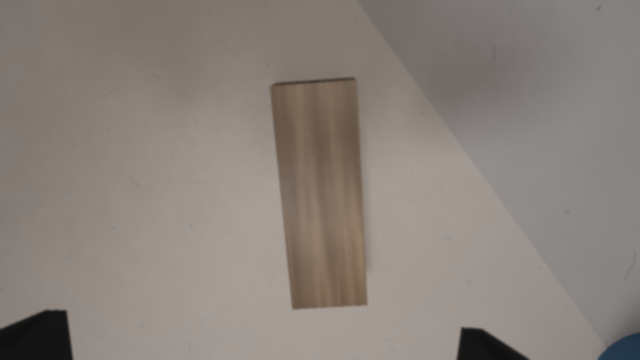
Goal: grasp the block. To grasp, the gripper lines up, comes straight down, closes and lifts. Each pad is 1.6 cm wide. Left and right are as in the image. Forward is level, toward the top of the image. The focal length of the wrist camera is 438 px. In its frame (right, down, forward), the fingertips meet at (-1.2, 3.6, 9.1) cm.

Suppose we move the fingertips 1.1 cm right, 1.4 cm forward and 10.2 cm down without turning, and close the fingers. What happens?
It's held firmly, and lifts cleanly.

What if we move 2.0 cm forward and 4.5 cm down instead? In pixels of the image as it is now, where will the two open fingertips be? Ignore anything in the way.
(145, 187) and (418, 199)

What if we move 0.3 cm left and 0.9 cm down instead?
(80, 317) and (430, 332)
